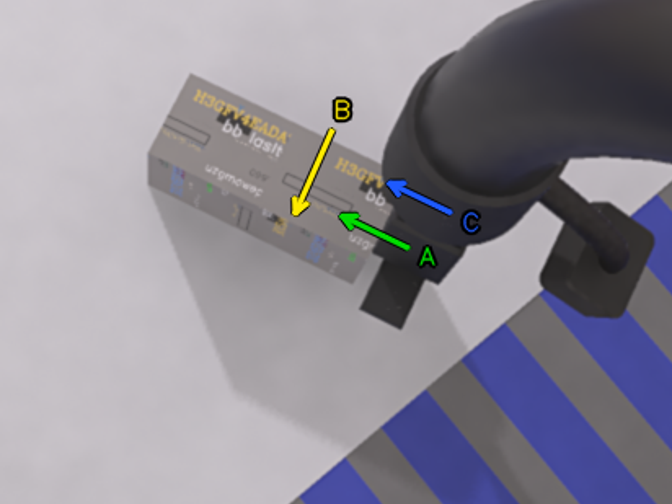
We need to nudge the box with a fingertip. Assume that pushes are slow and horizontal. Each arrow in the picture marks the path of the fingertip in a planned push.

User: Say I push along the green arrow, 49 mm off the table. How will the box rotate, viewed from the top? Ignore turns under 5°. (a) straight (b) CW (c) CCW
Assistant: a
